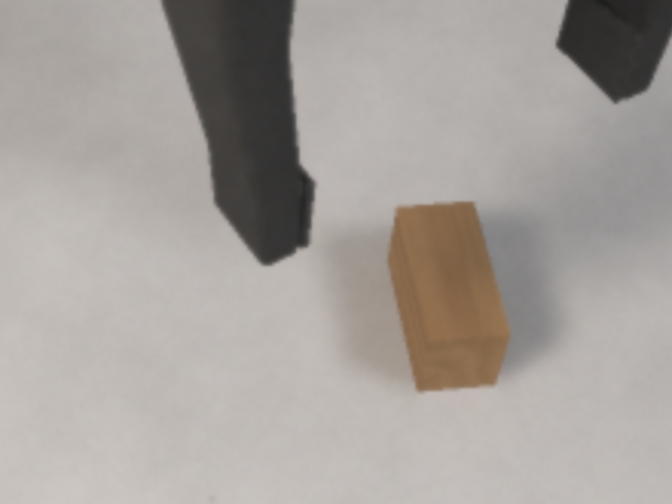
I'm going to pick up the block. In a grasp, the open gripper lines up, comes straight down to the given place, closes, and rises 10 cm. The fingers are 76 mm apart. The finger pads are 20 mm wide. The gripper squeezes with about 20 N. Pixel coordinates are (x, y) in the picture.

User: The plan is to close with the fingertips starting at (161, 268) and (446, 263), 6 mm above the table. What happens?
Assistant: A finger hits the block on the way in.
